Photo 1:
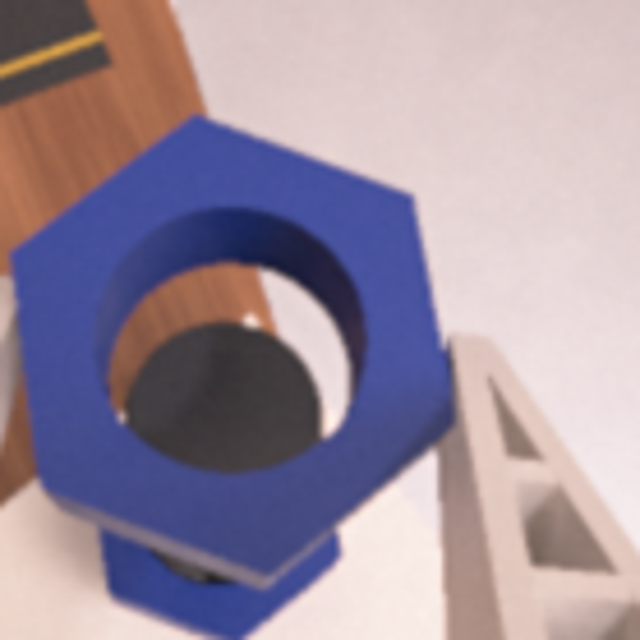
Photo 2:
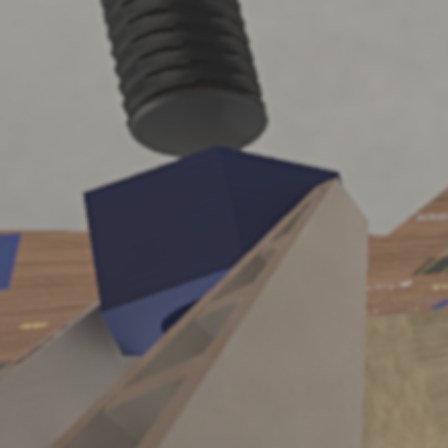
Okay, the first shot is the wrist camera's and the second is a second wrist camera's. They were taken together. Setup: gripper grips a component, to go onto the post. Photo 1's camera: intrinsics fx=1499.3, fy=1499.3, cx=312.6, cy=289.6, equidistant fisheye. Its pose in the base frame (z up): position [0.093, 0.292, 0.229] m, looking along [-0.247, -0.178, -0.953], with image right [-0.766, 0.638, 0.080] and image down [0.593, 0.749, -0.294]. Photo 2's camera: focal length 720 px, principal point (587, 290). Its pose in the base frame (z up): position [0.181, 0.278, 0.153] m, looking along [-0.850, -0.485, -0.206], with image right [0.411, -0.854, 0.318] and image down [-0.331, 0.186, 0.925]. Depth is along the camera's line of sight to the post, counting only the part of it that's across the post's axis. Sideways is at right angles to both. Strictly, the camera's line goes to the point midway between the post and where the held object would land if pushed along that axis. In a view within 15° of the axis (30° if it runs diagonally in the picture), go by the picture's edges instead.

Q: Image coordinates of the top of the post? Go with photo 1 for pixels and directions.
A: (225, 415)
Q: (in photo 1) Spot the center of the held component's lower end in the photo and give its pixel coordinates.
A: (228, 380)
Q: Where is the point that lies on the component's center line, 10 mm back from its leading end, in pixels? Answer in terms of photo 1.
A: (230, 356)
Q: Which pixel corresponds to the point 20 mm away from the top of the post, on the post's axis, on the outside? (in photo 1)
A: (230, 363)
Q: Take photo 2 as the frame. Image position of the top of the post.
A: (202, 129)
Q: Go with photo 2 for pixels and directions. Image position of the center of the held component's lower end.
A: (222, 210)
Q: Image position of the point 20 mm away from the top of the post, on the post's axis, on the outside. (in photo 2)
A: (230, 248)
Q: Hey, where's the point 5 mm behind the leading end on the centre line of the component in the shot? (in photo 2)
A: (228, 240)
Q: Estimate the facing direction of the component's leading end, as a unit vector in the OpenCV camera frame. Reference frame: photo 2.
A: [-0.31, -0.92, 0.25]
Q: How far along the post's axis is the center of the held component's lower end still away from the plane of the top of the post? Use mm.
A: 14 mm
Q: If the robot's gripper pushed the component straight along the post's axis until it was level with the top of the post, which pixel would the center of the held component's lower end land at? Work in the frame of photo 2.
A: (203, 129)
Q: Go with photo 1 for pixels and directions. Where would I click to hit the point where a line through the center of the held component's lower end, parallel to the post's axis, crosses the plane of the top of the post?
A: (225, 414)
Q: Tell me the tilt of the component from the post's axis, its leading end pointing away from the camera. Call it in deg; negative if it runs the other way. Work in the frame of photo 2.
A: +2
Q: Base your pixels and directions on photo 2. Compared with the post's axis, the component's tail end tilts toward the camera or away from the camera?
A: toward
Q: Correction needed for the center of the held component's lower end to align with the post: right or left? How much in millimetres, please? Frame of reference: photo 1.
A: 0 mm
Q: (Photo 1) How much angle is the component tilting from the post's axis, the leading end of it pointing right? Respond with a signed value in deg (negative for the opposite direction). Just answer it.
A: +1
